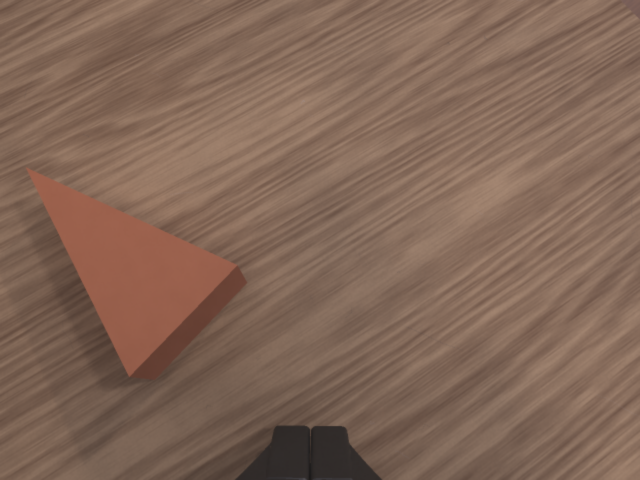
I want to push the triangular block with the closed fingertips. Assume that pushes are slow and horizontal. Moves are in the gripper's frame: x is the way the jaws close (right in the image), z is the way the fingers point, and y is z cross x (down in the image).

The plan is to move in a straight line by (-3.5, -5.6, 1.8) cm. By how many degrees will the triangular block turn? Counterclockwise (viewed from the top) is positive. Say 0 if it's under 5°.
29
